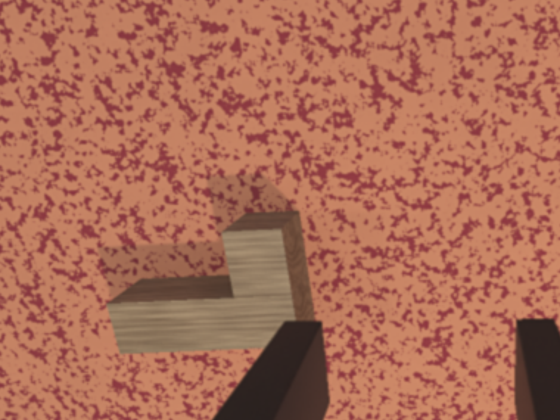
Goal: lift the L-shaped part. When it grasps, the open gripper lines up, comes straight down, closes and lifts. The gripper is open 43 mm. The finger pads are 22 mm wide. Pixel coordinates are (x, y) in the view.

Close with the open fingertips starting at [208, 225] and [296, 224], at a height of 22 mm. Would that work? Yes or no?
Yes
